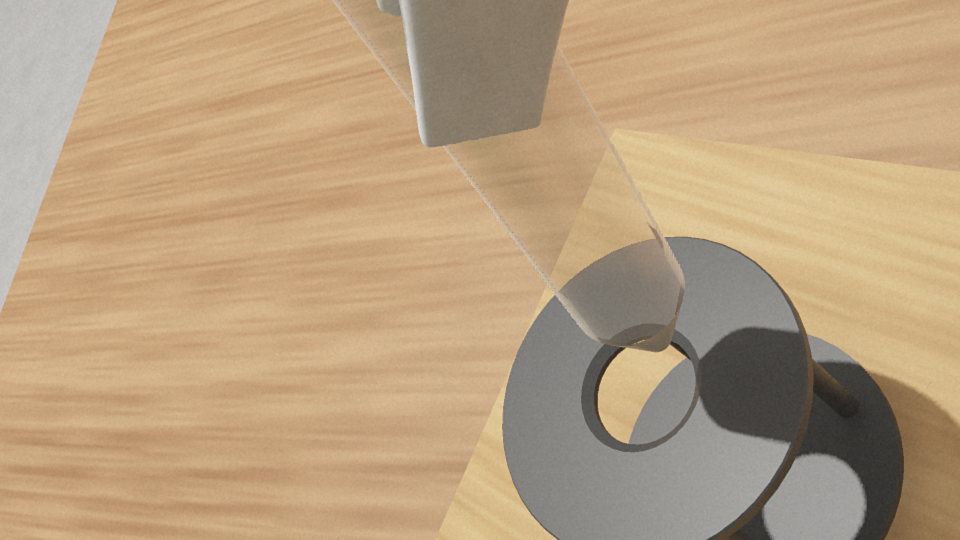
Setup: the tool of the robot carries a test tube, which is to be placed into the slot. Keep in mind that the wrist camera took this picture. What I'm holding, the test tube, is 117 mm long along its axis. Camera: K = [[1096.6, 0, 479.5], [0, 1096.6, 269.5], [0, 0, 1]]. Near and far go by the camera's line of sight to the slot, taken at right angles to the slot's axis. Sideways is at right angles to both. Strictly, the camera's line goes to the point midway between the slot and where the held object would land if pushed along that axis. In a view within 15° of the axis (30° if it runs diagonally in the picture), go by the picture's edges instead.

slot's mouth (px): (639, 386)
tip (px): (658, 340)
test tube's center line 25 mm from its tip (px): (613, 272)
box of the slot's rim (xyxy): [590, 333, 691, 441]
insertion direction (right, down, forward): [0.58, 0.40, 0.71]
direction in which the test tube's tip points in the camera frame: [0.41, 0.49, 0.76]
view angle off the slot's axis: 35°
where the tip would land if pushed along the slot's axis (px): (686, 361)
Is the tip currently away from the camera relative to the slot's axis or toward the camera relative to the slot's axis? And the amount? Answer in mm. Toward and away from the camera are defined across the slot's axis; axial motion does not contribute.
toward, 5.4 mm
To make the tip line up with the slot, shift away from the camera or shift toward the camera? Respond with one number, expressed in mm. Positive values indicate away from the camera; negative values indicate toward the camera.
5.4
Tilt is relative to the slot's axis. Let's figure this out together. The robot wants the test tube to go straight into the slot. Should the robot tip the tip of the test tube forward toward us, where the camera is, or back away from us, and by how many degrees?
Forward toward us, 5 degrees.
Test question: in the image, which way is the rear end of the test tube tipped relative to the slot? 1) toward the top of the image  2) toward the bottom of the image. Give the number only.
1
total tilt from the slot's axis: 12°
